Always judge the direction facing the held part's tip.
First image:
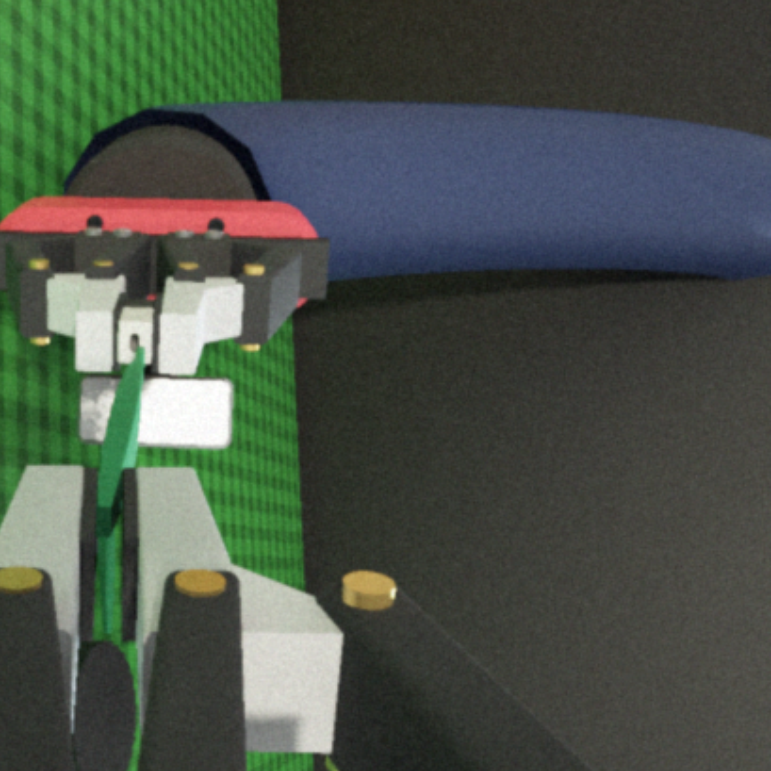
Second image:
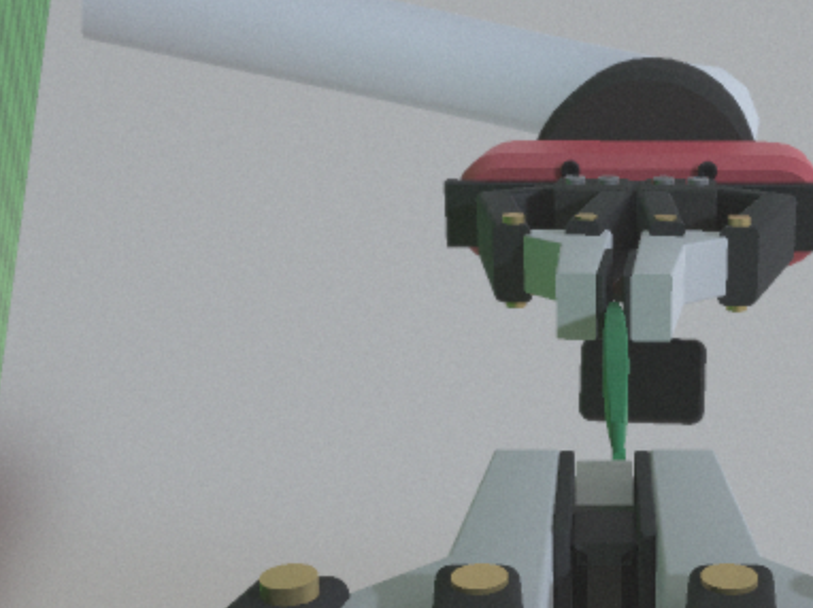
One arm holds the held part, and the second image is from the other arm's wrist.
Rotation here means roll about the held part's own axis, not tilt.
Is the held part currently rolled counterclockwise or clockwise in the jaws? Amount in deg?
0°
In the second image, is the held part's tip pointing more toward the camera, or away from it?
Toward
